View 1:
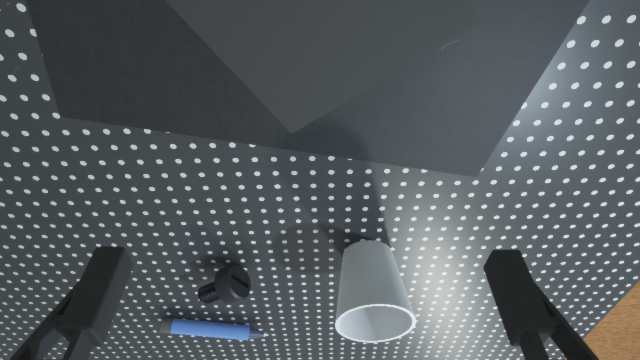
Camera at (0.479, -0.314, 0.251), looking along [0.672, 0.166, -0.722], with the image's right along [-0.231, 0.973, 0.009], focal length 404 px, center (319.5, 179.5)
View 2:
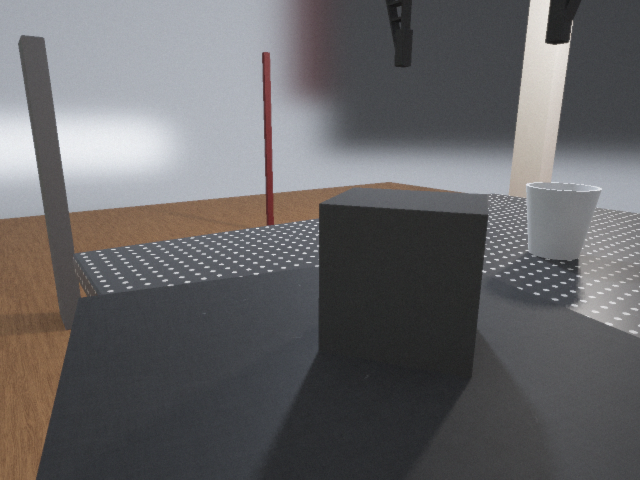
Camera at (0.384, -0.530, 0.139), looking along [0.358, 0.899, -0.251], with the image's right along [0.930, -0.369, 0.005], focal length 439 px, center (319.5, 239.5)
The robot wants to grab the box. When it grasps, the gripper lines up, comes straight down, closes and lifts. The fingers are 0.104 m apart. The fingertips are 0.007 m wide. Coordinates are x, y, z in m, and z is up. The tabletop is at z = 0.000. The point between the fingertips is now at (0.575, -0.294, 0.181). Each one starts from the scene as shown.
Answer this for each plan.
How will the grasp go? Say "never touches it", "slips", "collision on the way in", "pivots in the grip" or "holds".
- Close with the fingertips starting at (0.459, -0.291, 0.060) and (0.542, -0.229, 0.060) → slips
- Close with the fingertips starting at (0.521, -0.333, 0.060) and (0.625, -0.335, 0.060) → collision on the way in
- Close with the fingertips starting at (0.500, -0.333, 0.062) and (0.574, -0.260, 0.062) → holds
